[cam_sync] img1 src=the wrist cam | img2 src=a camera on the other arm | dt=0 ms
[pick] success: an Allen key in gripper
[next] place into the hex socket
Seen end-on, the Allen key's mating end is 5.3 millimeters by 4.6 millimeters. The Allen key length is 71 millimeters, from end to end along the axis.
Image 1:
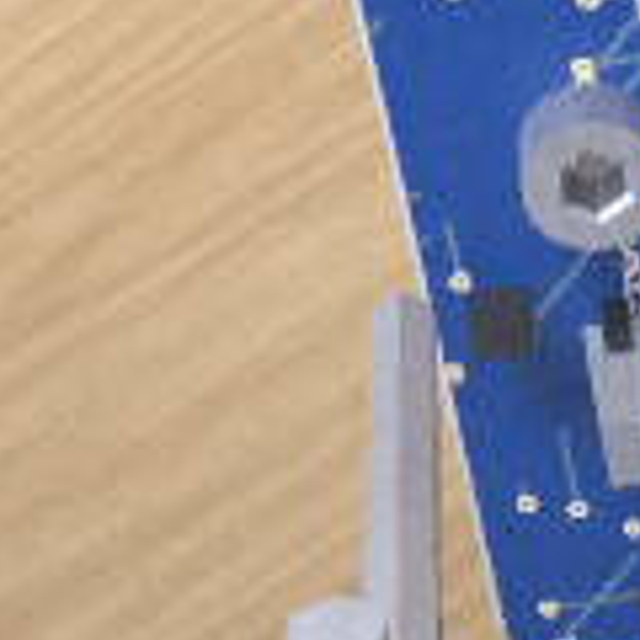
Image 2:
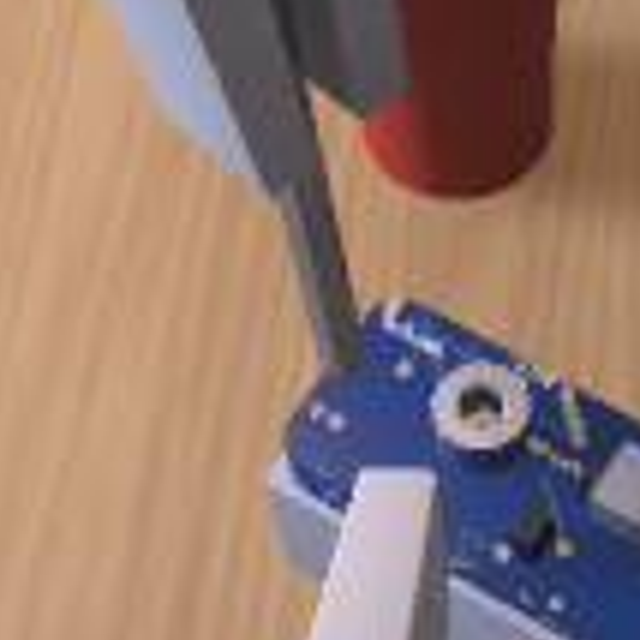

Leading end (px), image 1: [404, 318]
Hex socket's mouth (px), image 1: [594, 186]
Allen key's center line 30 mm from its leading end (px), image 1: [402, 557]
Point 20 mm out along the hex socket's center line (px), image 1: [611, 307]
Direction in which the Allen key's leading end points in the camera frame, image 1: [0.01, -0.67, 0.74]
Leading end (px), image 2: [344, 361]
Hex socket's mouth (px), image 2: [481, 405]
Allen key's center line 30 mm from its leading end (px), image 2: [309, 217]
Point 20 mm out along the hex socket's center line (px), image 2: [473, 326]
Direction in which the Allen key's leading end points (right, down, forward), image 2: [-0.02, 0.37, 0.93]
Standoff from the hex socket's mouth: 28.3 mm
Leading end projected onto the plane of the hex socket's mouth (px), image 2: [368, 470]
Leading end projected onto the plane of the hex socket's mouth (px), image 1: [401, 144]
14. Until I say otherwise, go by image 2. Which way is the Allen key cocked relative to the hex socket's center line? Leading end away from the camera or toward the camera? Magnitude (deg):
0°
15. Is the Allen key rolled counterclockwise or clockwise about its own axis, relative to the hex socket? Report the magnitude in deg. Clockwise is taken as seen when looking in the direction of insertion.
Clockwise, 4°
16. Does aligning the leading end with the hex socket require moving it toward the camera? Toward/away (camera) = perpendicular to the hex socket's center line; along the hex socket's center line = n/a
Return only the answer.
No
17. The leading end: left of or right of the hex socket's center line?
Left
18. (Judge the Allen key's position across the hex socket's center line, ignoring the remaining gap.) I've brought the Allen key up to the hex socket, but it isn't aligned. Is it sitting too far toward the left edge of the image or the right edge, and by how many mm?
The left edge, 15.1 mm
